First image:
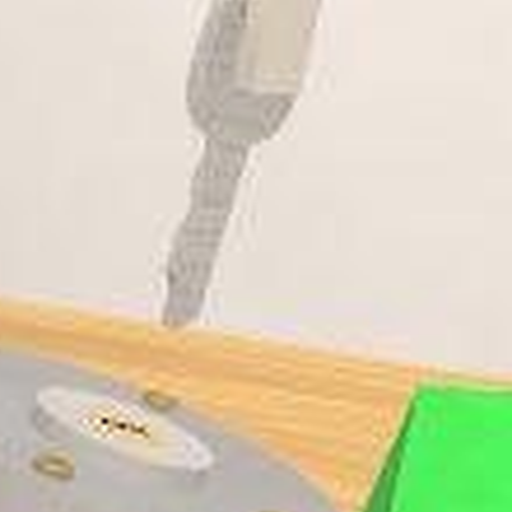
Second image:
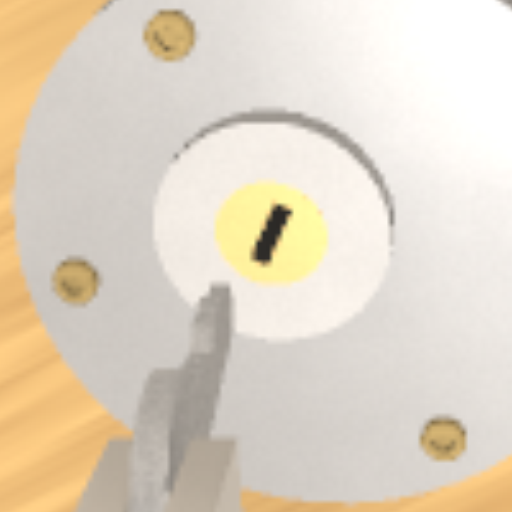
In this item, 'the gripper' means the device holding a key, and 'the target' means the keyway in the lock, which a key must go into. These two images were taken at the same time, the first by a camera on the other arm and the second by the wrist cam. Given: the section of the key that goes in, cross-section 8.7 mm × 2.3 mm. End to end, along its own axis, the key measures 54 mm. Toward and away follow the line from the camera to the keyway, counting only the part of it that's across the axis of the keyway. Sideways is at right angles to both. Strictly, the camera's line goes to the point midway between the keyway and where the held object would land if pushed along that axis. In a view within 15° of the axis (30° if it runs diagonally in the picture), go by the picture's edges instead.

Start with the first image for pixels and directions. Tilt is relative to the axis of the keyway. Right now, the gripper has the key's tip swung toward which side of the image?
Right
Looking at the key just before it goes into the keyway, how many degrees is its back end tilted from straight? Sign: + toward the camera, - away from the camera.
-2°
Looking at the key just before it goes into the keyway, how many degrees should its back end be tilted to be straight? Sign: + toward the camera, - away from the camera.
+2°
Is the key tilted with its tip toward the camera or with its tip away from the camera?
It's tilted 2° with its tip toward the camera.
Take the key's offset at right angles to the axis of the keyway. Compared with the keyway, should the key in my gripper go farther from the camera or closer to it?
It should go farther from the camera.
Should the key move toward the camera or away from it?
away
